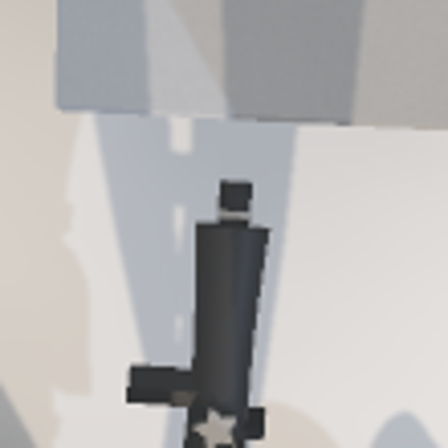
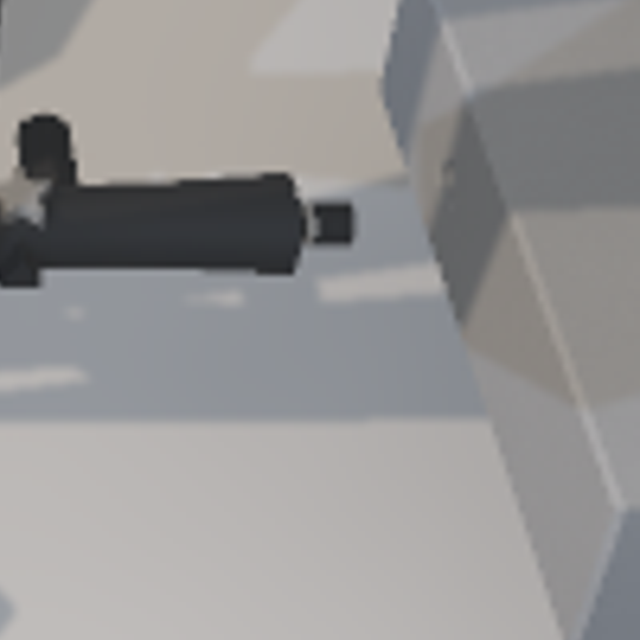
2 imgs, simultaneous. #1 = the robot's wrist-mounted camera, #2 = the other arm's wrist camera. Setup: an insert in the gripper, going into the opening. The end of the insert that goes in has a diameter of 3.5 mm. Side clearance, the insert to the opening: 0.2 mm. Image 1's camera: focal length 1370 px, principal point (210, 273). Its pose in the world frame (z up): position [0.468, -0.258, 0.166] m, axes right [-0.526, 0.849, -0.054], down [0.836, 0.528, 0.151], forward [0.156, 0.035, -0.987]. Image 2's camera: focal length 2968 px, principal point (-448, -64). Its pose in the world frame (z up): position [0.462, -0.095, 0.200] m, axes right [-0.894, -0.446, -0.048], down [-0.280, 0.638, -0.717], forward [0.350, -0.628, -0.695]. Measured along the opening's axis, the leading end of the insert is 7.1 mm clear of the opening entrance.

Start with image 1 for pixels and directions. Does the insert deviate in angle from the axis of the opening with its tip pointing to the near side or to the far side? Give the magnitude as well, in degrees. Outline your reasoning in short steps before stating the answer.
Tip at (236, 181)
20 mm back along its center line: (221, 363)
If it were straight, that would be at (227, 362)
The difference has a component of 1.9 px to the near side
At about 1.97 px/mm, that's 1.9 / 1.97 = 1.0 mm
Its back end leans asin(1.0 / 20) = 3° that way, so its tip points to the far side
Final answer: Far side, 3 degrees

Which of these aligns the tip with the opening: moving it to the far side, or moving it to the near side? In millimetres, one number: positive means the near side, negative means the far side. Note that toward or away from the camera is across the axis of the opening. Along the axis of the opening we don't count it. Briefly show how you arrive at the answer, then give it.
Image 1: tip at (236, 181), opening at (238, 116)
Image 2: tip at (349, 223), opening at (448, 185)
Let g be the gap along the axis, d the offset away from image 1's camera, and s the offset to the right in image 1
s ≈ 0.1 mm
In image 1 it looks 7.0 mm out along the axis: 1.0 g - 0.04 d = 7.0
In image 2 it looks 2.5 mm across the axis (down is positive): 0.62 d + 0.78 s = 2.5
Solving: g = 7.2 mm, d = 3.9 mm
Final answer: 3.9

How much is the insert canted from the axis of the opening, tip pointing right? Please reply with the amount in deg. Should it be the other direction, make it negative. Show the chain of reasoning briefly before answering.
Tip at (236, 181)
20 mm back along its center line: (221, 363)
If it were straight, that would be at (227, 362)
The difference has a component of 5.1 px left
At about 9.09 px/mm, that's 5.1 / 9.09 = 0.6 mm
Its back end leans asin(0.6 / 20) = 2° that way, so its tip points right
Final answer: 2
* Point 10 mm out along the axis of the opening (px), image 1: (234, 211)
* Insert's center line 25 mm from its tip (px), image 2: (33, 226)
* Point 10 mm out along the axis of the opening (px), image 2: (320, 193)
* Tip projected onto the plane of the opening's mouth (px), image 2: (440, 217)
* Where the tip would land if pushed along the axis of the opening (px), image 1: (239, 115)

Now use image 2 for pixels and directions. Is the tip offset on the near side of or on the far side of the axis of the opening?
Far side

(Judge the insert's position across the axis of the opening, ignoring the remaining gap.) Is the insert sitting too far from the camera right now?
Yes
